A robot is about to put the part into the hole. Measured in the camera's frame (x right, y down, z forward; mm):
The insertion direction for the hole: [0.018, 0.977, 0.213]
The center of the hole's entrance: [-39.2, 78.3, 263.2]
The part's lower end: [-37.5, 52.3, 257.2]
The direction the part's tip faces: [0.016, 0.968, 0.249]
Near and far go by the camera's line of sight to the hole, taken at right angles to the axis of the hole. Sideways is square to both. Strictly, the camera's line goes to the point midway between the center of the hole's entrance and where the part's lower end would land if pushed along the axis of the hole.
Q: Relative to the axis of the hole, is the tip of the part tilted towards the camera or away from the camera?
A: Away
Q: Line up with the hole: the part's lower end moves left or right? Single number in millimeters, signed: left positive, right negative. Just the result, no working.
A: 2
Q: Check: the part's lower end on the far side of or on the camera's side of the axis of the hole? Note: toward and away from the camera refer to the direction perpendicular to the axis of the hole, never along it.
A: Camera's side
